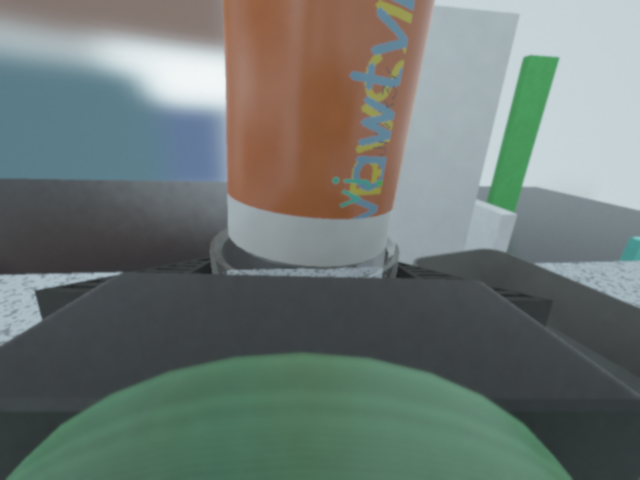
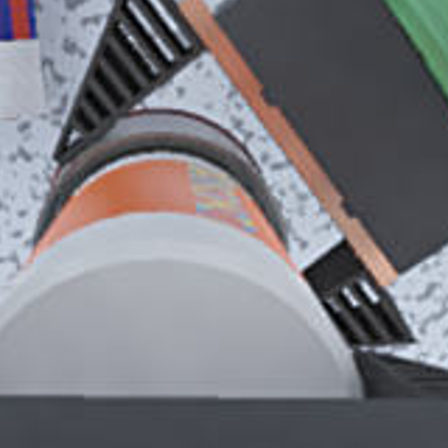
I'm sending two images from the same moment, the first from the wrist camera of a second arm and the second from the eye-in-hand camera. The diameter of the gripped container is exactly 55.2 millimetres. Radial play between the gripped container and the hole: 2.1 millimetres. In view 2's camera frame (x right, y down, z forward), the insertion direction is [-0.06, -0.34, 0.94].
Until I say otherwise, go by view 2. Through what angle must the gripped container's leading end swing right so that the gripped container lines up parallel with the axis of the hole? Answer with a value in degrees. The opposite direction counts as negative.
-1
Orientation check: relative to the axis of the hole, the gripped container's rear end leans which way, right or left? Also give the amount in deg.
1° left
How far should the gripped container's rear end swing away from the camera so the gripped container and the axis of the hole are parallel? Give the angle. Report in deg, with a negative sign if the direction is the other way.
3
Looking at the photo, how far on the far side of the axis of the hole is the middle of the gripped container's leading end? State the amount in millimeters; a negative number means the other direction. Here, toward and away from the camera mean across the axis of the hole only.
-0.6
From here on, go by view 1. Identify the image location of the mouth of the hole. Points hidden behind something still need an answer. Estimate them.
(306, 239)
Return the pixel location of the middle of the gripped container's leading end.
(308, 235)
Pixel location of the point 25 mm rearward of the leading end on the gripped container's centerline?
(314, 165)
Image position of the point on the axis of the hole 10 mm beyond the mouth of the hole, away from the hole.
(307, 213)
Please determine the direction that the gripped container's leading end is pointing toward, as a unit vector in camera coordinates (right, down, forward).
[-0.10, 0.92, 0.37]
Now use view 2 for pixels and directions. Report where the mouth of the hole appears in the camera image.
(162, 262)
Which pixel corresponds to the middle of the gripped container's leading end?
(161, 262)
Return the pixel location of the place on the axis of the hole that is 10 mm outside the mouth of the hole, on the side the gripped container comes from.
(162, 274)
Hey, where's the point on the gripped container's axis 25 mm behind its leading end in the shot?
(161, 288)
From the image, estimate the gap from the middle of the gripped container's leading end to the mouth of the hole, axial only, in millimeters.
1.6
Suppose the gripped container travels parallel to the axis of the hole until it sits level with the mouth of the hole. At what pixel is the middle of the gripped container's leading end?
(161, 260)
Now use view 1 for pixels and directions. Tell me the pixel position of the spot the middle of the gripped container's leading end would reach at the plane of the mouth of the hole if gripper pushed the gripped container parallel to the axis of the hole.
(307, 239)
